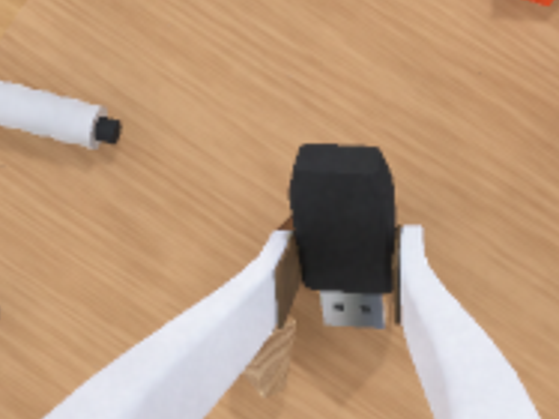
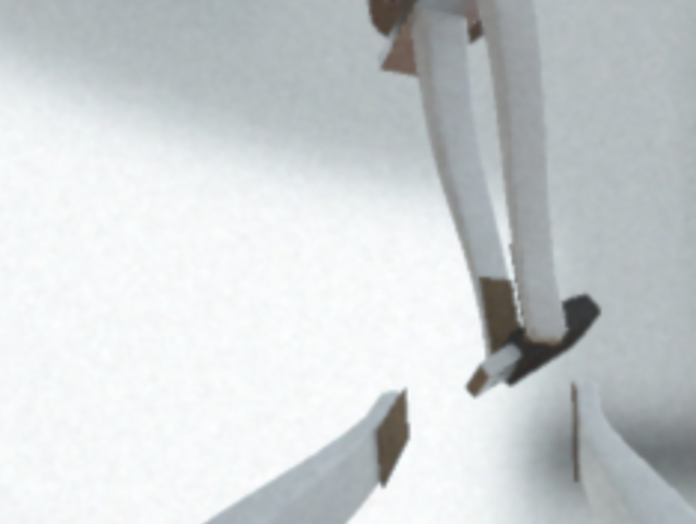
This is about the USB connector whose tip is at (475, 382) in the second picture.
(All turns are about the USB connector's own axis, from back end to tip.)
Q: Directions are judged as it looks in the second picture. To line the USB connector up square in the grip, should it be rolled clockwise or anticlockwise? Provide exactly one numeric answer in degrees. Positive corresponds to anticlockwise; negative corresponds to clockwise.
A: -8

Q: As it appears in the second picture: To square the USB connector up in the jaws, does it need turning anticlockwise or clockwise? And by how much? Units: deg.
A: Clockwise, 8°

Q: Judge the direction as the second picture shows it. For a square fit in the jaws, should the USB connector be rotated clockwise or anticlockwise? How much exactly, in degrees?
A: Clockwise, 8°
